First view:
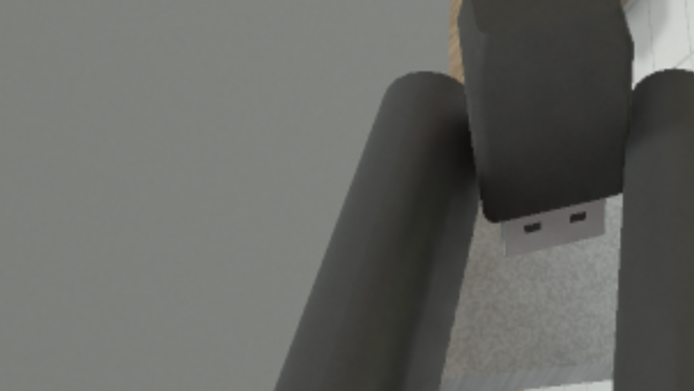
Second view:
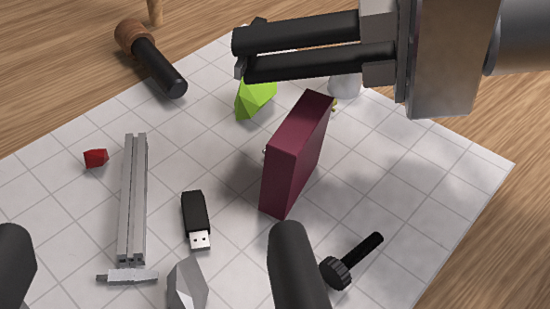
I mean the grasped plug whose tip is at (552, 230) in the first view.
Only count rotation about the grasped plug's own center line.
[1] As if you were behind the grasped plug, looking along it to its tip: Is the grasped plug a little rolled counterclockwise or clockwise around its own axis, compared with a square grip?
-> Counterclockwise
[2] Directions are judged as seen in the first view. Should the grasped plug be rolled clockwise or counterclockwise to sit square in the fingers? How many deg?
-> Clockwise, 16 degrees
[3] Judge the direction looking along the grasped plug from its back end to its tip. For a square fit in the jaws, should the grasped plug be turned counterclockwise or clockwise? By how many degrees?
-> Clockwise, 16 degrees
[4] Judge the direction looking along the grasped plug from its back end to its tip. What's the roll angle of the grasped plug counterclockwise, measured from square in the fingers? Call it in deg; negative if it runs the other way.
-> 16
